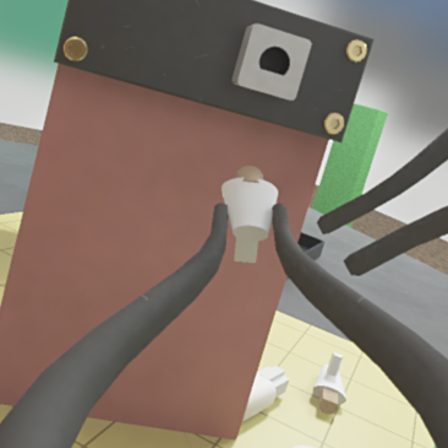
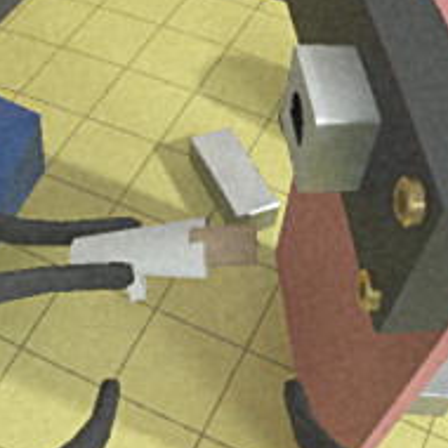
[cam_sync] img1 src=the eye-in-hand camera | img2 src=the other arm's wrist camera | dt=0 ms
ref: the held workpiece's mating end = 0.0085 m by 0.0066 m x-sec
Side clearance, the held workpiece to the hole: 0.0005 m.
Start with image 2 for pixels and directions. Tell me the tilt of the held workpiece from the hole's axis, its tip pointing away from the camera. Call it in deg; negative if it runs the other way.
-13

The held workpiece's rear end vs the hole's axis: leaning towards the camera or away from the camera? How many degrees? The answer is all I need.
Away, 13 degrees

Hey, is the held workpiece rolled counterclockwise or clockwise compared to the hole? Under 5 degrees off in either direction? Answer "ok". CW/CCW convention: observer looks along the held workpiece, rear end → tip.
Counterclockwise

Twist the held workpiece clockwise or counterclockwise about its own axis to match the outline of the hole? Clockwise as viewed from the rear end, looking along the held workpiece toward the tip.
Clockwise

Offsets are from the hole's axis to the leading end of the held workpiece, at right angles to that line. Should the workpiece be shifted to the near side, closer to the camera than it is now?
Yes

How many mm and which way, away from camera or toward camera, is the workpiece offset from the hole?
26 mm away from the camera.

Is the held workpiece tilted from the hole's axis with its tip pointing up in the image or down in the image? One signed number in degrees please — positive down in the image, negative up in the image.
0

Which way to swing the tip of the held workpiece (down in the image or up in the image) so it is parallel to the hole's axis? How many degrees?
0 degrees

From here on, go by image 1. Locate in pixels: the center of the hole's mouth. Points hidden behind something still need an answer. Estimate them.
(274, 62)

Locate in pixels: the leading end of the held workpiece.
(249, 178)

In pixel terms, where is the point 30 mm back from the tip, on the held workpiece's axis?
(250, 218)

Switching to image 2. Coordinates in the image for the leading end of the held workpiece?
(256, 244)

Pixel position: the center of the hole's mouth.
(296, 119)

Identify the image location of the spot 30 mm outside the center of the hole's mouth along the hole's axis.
(115, 126)

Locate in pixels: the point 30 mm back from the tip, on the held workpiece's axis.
(112, 251)

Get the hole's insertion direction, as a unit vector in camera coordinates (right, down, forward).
[1.00, -0.07, 0.06]

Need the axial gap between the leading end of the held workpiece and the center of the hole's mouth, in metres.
0.003 m

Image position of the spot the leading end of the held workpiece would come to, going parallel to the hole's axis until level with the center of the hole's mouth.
(272, 244)

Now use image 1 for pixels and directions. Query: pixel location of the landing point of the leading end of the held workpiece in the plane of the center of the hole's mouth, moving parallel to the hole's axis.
(247, 176)

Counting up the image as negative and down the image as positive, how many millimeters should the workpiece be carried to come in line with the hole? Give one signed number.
-34 mm

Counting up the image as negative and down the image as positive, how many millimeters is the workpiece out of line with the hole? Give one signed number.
+34 mm

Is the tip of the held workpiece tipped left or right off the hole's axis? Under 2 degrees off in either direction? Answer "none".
Right

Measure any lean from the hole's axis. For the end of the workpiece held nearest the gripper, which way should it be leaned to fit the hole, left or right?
right
